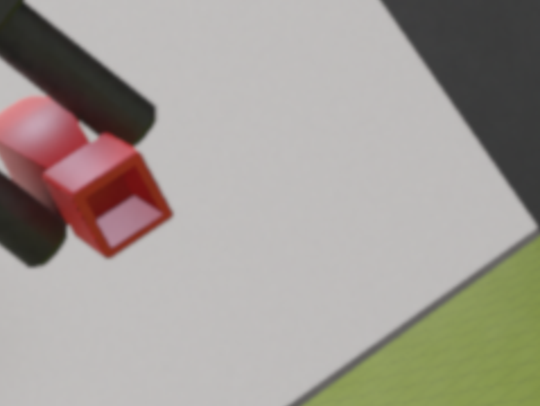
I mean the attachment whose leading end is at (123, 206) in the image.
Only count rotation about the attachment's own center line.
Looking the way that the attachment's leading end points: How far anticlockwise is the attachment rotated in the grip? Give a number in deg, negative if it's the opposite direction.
18.6
